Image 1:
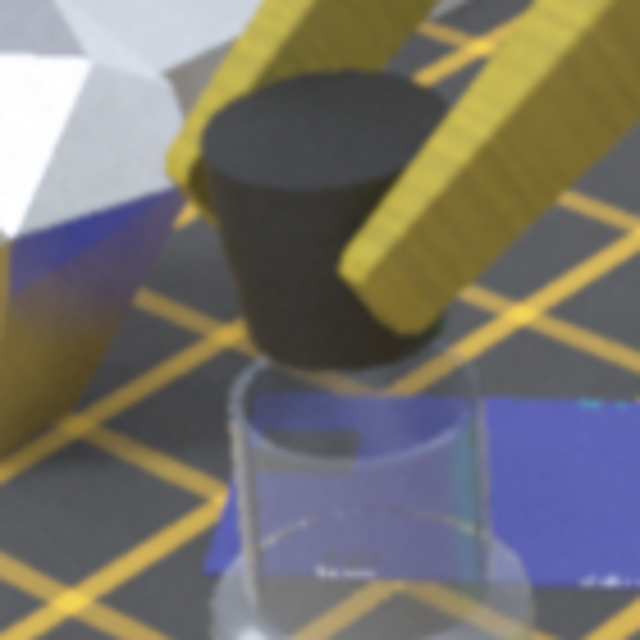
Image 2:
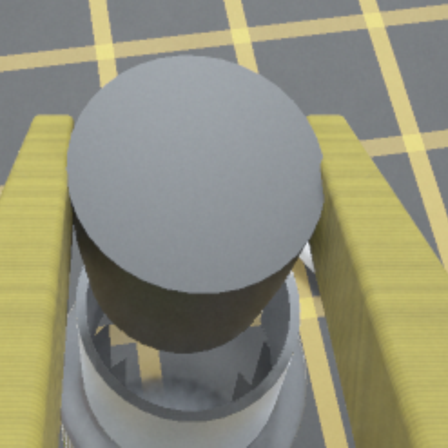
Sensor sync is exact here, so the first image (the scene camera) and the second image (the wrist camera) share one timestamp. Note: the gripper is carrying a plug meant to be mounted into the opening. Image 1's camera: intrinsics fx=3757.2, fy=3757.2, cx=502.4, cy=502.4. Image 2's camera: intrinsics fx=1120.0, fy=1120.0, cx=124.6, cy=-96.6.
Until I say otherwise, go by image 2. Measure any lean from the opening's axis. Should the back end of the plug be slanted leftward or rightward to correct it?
It should be slanted leftward.

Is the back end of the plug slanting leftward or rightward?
It slants rightward.

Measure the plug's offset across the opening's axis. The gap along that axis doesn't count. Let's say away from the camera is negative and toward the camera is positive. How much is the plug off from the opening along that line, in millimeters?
-1 mm

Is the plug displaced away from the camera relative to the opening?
Yes

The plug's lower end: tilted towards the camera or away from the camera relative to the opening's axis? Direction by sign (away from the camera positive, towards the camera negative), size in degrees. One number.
-2

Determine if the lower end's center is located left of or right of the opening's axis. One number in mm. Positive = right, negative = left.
-2

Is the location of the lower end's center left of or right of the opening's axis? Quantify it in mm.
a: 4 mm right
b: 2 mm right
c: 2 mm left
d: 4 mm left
c
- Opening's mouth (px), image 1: (356, 396)
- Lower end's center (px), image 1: (349, 319)
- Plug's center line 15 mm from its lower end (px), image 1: (335, 209)
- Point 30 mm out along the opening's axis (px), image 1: (341, 179)
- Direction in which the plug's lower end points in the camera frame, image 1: [0.08, 0.83, 0.55]
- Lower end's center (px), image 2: (179, 258)
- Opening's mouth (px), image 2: (187, 302)
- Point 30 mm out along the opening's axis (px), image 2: (198, 212)
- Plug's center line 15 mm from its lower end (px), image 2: (188, 207)
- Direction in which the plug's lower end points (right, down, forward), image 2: [-0.04, 0.65, 0.76]
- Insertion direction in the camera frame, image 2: [0.00, 0.63, 0.78]
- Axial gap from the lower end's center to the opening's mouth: 12 mm
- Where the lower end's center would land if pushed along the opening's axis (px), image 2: (176, 291)
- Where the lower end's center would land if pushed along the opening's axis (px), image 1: (355, 405)
